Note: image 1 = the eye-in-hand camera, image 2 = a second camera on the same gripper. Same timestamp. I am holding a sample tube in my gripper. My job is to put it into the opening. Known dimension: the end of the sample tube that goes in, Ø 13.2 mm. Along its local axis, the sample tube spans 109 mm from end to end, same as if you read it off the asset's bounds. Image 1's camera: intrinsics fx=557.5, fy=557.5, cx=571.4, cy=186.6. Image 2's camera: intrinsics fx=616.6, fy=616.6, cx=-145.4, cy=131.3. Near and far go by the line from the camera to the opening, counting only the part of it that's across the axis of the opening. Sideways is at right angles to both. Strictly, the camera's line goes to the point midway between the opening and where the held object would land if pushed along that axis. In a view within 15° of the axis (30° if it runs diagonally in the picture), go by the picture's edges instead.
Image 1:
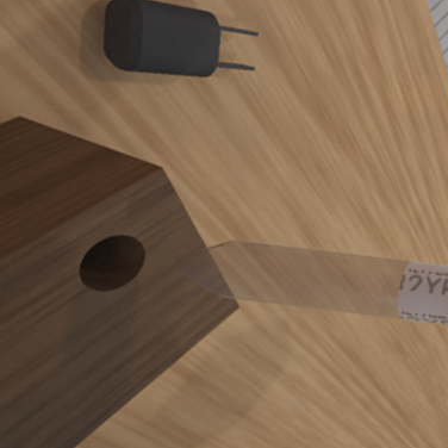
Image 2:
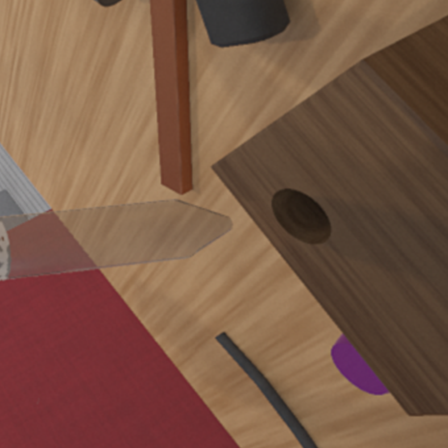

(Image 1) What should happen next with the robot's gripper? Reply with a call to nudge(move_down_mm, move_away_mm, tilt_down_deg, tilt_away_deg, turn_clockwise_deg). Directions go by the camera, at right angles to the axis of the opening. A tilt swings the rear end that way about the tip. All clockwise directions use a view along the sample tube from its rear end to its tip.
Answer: nudge(5.9, -1.6, 15, -12, 0)
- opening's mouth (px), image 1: (113,263)
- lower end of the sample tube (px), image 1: (179,262)
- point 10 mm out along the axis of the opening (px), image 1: (141,276)
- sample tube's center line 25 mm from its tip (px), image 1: (284,275)
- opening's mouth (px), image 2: (300,216)
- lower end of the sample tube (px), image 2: (227,223)
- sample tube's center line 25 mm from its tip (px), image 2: (124,234)
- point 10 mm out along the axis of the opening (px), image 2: (266,235)
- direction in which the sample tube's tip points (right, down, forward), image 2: [0.99, -0.08, 0.13]
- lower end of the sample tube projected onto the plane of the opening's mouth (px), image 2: (278,195)
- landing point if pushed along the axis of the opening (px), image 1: (136,243)

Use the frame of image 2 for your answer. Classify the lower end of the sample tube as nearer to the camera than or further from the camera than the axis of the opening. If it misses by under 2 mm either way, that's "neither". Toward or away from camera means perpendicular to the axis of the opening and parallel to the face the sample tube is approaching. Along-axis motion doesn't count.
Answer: neither
